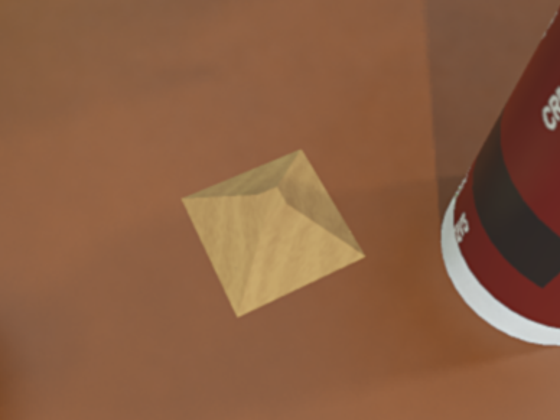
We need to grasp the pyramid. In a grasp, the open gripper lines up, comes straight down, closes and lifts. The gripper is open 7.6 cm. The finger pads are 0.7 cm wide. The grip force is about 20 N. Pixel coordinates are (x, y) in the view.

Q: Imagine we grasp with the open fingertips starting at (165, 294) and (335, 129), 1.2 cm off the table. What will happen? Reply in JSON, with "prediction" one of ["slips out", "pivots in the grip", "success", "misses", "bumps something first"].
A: {"prediction": "slips out"}
